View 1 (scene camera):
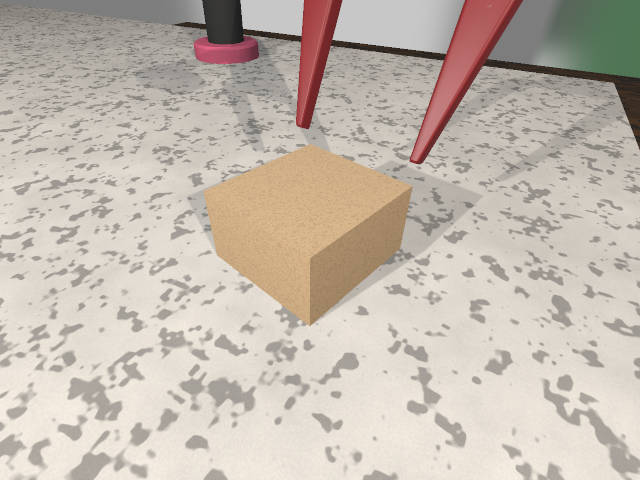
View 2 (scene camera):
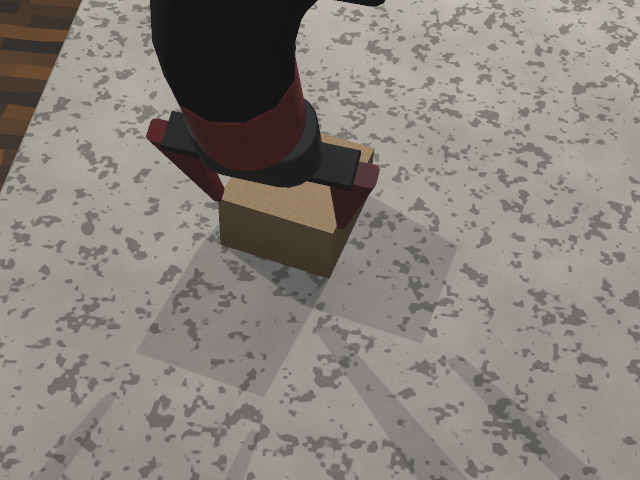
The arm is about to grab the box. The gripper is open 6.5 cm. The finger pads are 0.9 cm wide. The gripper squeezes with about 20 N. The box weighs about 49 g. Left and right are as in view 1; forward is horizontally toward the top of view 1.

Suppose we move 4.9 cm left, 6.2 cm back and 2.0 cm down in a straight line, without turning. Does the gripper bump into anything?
Yes.
